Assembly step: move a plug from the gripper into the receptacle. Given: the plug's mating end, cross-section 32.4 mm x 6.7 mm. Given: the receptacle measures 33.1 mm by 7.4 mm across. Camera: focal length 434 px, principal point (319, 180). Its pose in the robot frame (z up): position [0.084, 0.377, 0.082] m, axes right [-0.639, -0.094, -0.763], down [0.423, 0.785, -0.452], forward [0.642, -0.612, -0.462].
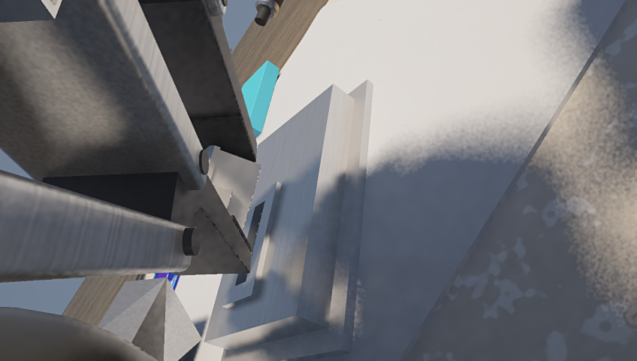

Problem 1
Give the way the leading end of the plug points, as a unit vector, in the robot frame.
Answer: [0.00, -0.19, -0.98]
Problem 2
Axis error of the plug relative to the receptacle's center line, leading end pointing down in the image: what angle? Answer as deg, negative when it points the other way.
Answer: -9
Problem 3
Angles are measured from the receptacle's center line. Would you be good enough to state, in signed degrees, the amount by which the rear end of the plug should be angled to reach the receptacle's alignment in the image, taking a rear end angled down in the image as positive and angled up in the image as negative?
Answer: -9°
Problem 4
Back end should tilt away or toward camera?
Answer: away
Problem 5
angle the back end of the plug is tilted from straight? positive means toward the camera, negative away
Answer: +6°
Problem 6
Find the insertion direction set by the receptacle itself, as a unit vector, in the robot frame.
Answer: [0.00, 0.00, -1.00]
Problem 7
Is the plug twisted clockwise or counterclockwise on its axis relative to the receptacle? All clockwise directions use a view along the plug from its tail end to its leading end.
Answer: Clockwise
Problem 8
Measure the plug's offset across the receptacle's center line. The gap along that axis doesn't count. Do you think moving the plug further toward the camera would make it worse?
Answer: Yes
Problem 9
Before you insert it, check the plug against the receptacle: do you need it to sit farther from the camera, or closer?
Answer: Farther
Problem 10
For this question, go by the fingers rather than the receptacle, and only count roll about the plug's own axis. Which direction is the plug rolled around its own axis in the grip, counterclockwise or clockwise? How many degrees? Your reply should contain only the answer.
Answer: 26 deg clockwise
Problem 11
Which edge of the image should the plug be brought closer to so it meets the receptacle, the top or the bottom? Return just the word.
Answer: bottom
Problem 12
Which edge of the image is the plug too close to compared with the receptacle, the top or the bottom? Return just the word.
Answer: top
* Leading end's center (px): (244, 210)
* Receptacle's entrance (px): (250, 241)
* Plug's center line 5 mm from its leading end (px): (231, 206)
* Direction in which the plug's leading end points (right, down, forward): [0.77, 0.29, 0.57]
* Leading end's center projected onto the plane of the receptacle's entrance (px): (271, 224)
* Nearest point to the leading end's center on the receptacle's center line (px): (224, 229)
